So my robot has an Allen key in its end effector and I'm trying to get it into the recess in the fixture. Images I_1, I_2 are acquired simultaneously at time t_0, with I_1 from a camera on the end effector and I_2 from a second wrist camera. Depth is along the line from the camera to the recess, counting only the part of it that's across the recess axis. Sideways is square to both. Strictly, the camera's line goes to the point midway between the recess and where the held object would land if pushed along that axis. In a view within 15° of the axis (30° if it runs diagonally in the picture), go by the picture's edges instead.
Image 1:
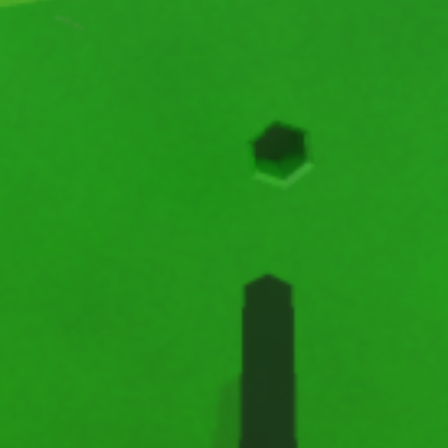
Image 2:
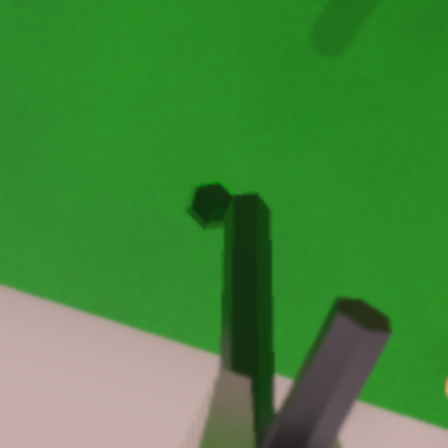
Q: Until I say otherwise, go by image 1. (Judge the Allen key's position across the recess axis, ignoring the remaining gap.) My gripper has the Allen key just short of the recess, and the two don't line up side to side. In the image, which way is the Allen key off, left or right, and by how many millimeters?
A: Left, 4.8 mm
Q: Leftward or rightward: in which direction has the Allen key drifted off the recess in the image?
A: Leftward
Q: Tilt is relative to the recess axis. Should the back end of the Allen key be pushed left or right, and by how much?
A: Right, 8.3°
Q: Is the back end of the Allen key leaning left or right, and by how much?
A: Left, 8.3°
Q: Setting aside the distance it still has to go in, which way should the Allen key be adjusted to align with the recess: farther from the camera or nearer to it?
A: Nearer
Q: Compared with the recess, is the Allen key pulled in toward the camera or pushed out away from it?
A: Pushed out
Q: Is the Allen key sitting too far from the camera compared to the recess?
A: Yes
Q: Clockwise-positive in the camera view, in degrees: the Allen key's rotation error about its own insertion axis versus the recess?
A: 8.2°
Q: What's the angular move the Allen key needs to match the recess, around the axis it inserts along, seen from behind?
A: 8.2 degrees counterclockwise
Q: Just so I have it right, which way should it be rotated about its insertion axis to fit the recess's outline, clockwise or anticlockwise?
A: Anticlockwise
